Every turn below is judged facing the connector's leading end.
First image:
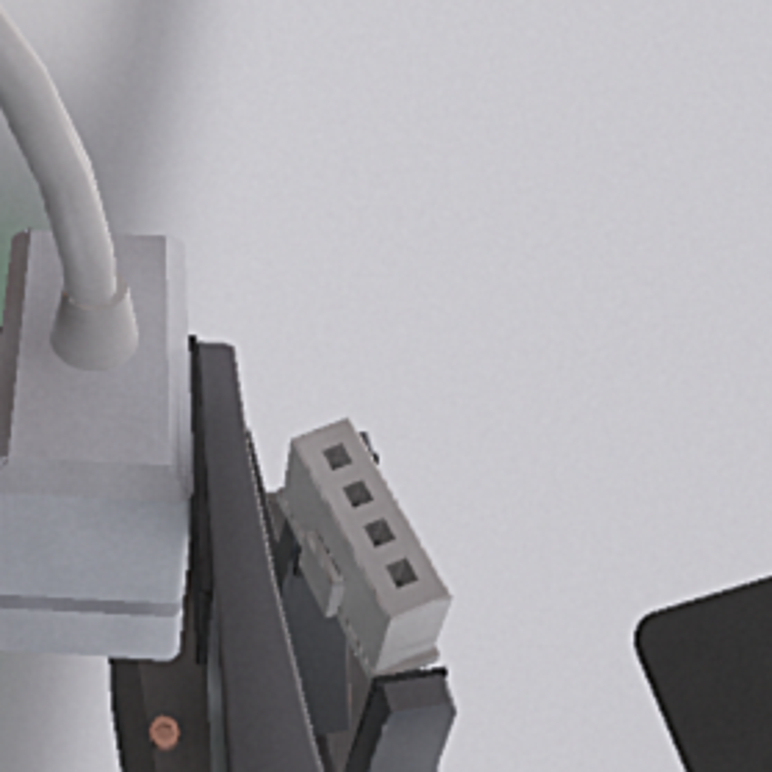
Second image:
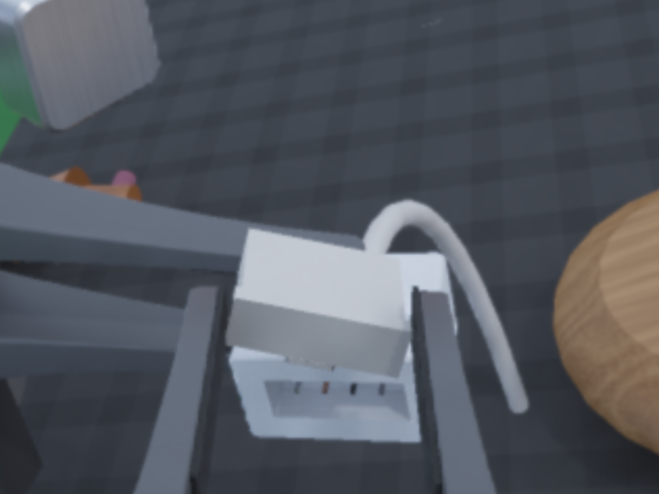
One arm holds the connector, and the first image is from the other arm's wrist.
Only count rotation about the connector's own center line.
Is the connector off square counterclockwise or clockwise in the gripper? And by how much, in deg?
13 degrees counterclockwise

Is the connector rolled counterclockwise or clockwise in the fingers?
Counterclockwise
